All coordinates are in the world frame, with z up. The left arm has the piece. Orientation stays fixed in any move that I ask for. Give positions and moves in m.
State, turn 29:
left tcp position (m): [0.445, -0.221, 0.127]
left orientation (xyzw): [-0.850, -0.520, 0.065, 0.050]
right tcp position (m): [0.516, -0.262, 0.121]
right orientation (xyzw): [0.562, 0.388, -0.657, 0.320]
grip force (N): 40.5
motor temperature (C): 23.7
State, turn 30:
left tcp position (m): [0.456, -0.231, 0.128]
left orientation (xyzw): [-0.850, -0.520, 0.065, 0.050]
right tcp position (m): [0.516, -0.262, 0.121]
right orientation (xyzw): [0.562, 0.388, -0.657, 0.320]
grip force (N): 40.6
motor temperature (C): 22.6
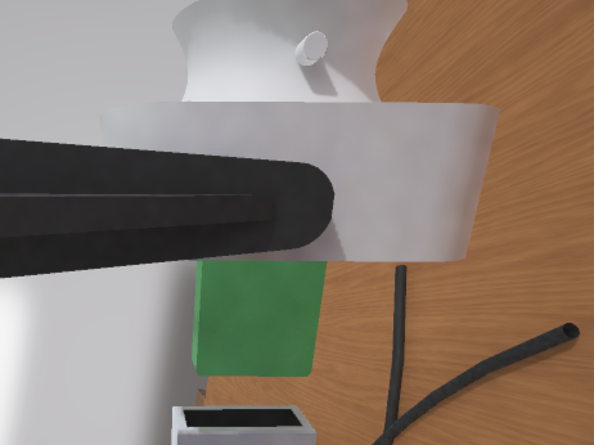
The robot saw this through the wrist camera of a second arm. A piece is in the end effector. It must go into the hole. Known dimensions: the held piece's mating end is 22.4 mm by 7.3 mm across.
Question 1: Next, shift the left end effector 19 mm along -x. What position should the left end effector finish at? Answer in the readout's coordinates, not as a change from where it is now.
[0.437, -0.231, 0.128]
